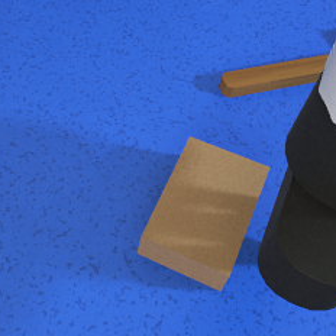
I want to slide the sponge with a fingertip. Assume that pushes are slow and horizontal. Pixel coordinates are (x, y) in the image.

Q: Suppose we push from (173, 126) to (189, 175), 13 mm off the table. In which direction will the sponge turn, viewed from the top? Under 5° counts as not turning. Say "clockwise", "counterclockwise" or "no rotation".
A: clockwise
